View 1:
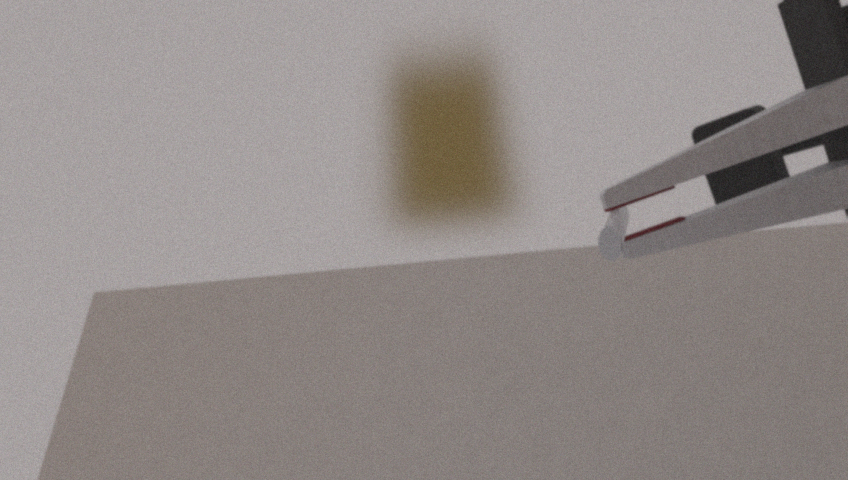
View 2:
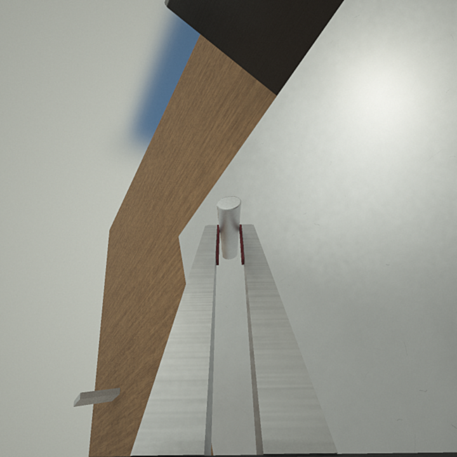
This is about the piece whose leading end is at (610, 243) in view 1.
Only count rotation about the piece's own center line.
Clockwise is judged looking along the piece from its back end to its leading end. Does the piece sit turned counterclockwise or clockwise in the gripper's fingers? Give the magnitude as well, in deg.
13° counterclockwise
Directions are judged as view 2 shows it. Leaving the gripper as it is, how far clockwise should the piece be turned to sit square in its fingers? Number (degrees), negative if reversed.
+13
